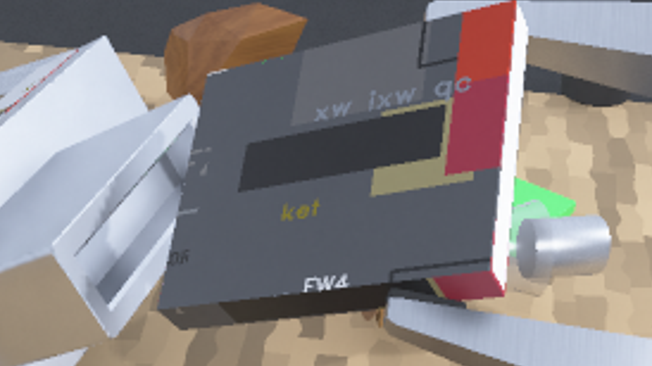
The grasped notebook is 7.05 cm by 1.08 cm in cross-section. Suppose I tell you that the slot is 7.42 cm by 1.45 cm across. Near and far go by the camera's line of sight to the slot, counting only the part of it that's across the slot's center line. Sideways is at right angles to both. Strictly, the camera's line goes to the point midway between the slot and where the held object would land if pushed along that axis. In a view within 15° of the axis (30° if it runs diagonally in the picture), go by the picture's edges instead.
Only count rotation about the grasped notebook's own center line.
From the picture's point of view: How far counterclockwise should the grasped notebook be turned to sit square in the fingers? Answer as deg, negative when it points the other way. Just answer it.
0.0
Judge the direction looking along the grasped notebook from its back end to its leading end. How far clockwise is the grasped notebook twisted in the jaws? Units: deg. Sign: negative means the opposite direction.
0.0
